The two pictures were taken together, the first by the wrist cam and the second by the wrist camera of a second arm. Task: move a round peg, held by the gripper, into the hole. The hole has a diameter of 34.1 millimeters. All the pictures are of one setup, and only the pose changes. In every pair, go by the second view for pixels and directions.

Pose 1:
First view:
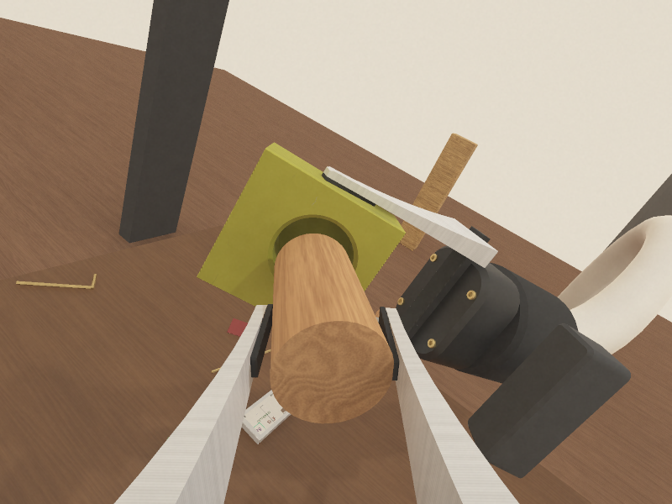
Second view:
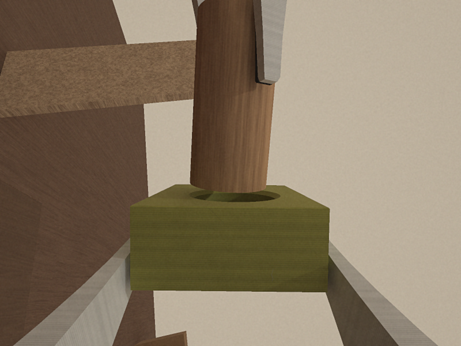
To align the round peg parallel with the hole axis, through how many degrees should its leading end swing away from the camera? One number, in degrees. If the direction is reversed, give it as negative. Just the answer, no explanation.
-5
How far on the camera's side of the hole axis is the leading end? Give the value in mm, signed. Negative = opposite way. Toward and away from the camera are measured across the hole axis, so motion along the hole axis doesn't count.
1.5
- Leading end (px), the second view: (228, 183)
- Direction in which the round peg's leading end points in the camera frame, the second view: [-0.07, 0.99, 0.14]

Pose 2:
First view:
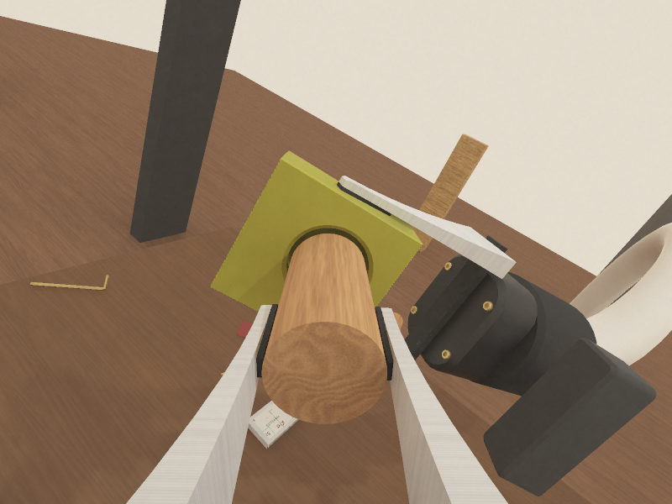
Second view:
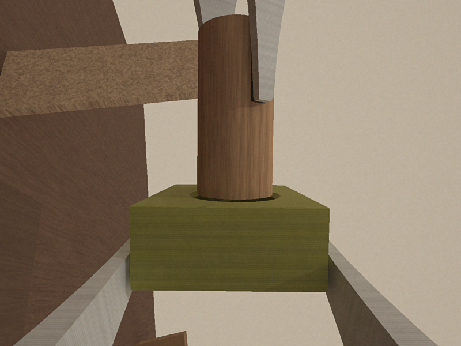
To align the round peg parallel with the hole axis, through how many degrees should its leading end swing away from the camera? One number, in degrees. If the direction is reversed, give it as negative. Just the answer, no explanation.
0
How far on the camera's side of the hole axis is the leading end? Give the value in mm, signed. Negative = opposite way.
0.0
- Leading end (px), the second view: (234, 193)
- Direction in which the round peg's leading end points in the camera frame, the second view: [-0.01, 1.00, 0.04]

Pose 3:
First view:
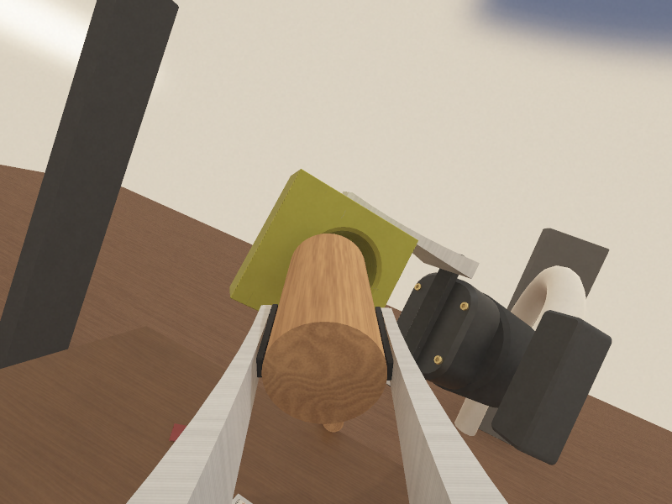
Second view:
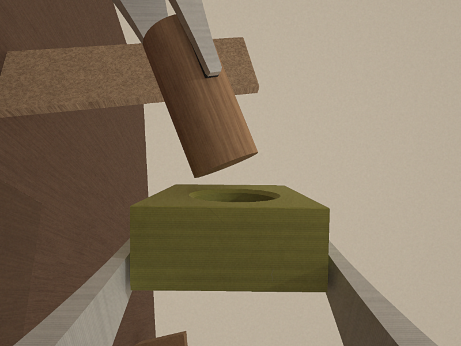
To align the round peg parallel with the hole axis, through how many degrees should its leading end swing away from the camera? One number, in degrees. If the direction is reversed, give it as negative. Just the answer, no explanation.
6
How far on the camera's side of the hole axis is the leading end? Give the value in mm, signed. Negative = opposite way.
-9.9
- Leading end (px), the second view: (226, 165)
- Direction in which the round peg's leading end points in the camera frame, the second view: [0.37, 0.93, -0.05]

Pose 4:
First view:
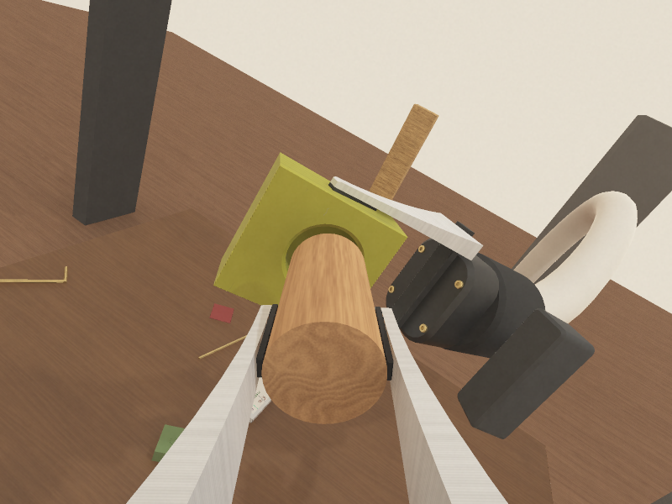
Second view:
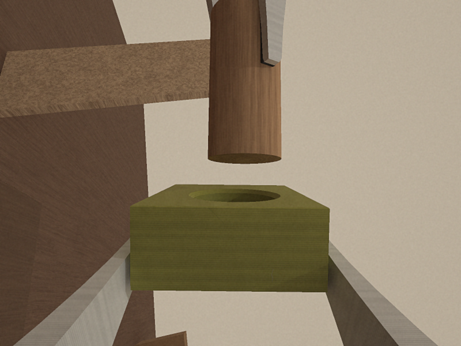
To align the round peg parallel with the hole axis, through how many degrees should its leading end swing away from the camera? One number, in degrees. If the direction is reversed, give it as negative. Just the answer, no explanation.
9
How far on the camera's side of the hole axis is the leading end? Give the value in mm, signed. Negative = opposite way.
-2.5
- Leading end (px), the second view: (244, 159)
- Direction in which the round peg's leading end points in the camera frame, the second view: [-0.01, 0.99, -0.11]
